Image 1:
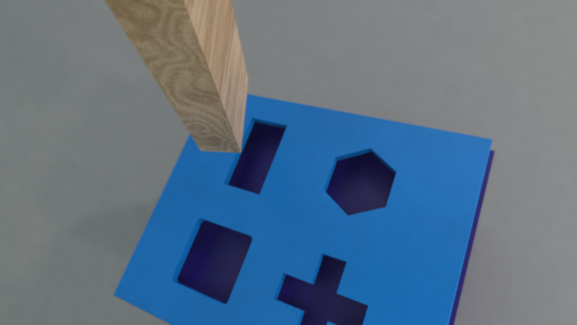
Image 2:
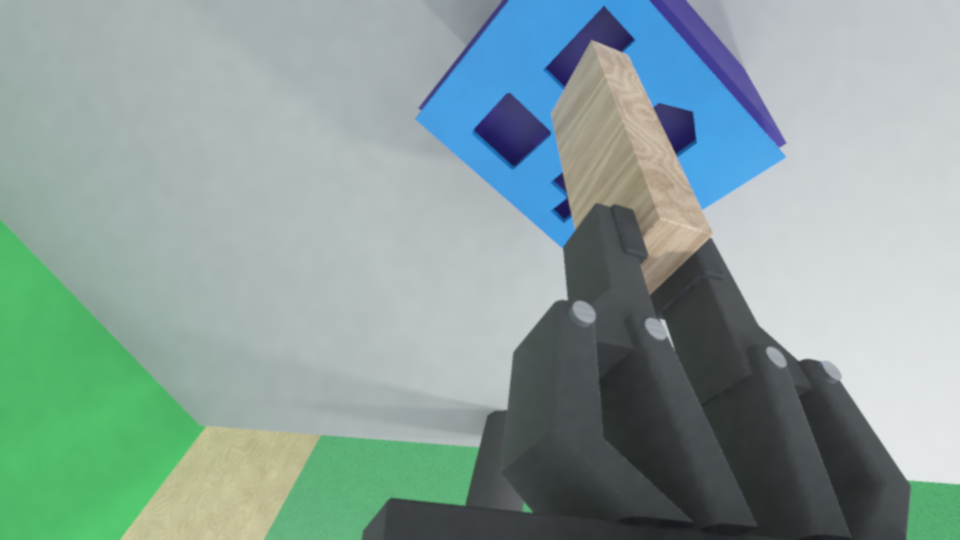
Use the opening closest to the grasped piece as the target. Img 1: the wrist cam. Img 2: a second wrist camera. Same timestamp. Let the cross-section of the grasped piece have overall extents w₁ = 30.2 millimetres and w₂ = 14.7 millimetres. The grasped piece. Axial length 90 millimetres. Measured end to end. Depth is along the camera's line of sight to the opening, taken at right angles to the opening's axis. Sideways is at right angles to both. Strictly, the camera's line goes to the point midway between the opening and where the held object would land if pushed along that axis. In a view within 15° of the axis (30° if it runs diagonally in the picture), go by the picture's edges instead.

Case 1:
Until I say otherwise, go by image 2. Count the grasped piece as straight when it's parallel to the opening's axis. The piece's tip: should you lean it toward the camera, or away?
away
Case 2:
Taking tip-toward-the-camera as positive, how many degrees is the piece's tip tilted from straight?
8.1 degrees
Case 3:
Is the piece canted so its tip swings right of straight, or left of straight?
Left
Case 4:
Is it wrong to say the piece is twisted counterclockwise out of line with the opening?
No
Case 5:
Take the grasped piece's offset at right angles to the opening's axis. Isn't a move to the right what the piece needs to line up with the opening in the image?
No
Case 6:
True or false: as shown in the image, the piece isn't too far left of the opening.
True
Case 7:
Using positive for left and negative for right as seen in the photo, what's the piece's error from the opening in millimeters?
-2.3 mm
